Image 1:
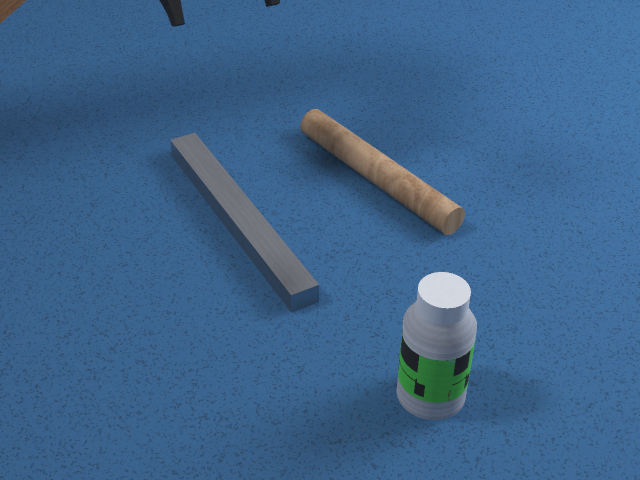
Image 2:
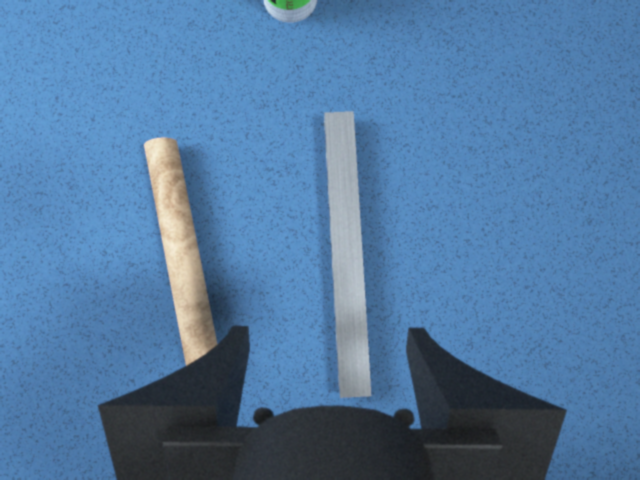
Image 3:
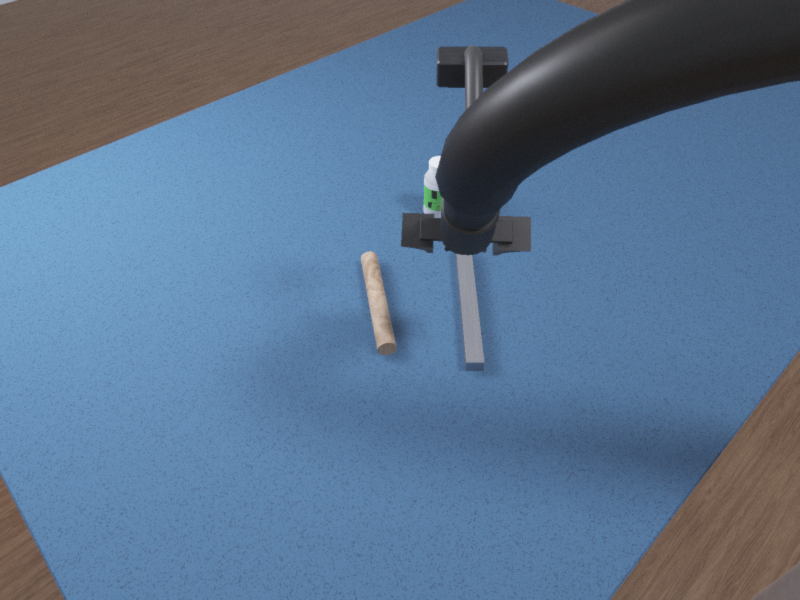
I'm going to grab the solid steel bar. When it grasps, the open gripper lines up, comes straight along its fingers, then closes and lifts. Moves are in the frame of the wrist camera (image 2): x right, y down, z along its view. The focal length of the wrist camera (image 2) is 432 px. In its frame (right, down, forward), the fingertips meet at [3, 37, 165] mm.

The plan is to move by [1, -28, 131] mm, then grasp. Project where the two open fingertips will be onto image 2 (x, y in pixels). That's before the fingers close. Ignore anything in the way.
[281, 253] and [369, 254]

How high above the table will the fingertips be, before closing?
9 mm

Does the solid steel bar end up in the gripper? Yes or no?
Yes

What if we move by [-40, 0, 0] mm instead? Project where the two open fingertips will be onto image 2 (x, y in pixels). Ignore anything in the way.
[144, 337] and [301, 338]
